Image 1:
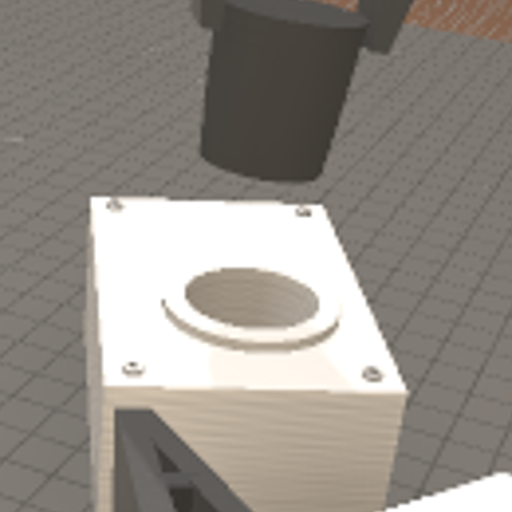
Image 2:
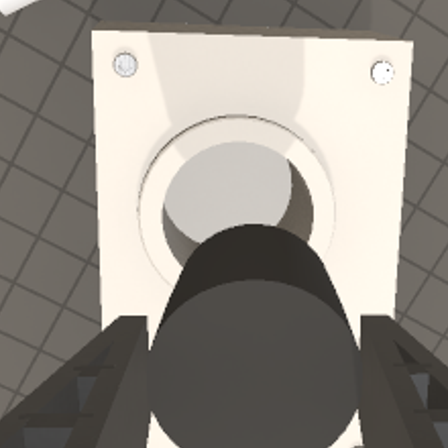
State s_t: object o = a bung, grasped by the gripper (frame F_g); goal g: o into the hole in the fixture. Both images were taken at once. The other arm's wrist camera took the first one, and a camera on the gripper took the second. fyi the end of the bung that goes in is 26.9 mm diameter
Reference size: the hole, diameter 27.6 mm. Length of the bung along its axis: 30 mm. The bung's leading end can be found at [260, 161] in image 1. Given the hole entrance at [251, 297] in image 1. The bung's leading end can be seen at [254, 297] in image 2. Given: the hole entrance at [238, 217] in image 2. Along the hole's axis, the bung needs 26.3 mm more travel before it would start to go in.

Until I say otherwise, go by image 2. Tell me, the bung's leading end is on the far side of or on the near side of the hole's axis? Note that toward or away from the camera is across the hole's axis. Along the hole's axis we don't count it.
Far side
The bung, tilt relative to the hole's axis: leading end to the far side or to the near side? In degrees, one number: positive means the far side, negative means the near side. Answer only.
-2
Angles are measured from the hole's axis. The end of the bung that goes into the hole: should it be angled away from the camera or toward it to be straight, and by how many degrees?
Away from the camera, 2°
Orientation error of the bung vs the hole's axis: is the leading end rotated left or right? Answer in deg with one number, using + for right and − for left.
7
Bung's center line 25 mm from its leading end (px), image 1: [287, 33]
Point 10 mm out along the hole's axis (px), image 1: [257, 252]
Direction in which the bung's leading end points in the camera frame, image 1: [-0.15, 0.87, 0.47]
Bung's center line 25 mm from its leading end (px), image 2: [255, 366]
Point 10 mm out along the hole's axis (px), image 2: [243, 231]
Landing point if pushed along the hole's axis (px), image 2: [240, 253]
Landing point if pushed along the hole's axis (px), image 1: [245, 282]
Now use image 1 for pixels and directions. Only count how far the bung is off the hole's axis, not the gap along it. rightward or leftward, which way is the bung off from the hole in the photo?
leftward
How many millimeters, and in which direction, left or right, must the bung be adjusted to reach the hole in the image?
1.6 mm, right
